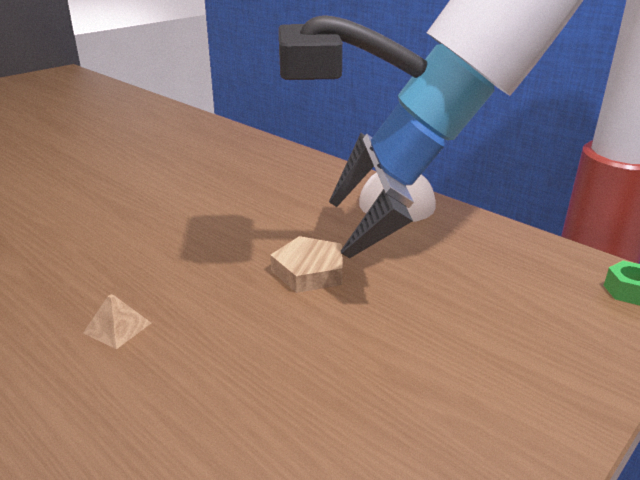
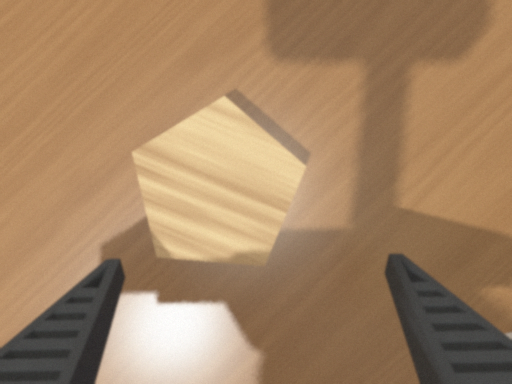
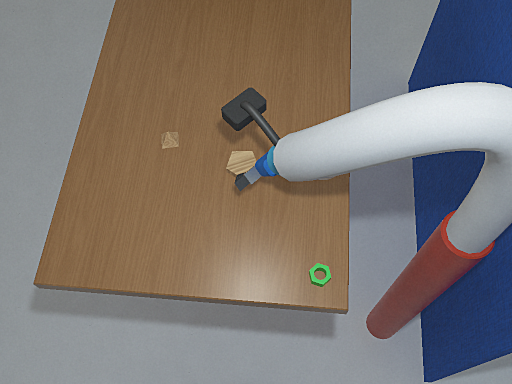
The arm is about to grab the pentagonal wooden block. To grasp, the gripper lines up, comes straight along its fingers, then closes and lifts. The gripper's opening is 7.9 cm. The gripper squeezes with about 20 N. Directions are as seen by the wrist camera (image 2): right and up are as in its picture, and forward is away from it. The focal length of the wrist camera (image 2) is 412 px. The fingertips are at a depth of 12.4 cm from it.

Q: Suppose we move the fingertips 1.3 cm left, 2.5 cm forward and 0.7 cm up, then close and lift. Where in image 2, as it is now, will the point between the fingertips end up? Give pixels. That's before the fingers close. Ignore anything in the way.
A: [217, 234]

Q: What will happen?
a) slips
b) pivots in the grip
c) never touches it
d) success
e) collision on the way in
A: d
